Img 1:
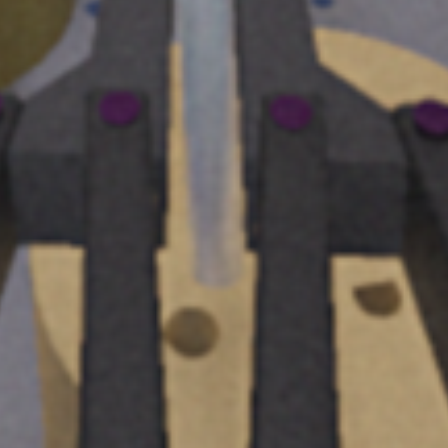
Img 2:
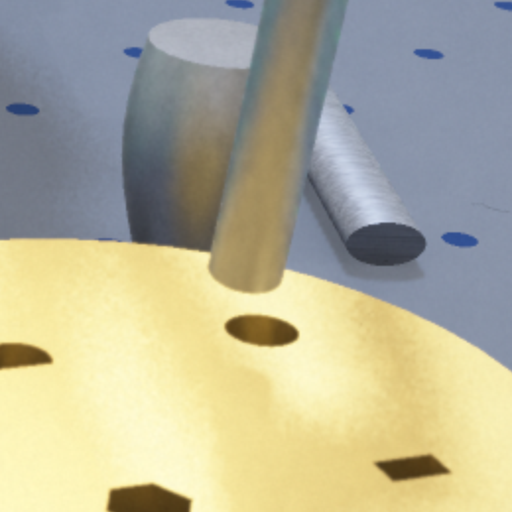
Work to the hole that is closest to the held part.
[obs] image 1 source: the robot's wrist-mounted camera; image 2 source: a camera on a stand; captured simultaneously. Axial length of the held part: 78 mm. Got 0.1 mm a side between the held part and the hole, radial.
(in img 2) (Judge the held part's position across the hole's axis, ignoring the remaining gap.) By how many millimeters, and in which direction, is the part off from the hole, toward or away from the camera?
5 mm toward the camera

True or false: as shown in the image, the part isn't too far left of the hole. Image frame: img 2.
False

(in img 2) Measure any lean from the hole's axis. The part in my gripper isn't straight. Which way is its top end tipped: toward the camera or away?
Toward the camera.

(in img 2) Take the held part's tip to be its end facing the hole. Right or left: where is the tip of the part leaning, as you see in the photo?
left
